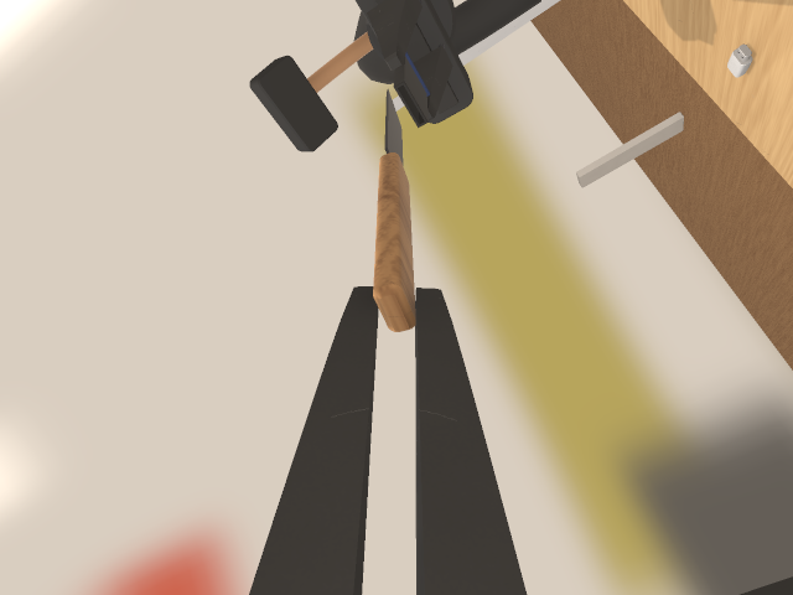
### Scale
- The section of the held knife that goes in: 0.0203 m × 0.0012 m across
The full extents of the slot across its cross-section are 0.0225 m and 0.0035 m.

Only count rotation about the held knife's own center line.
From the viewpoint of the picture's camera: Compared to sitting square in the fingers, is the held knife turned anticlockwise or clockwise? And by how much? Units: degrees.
Anticlockwise, 20 degrees
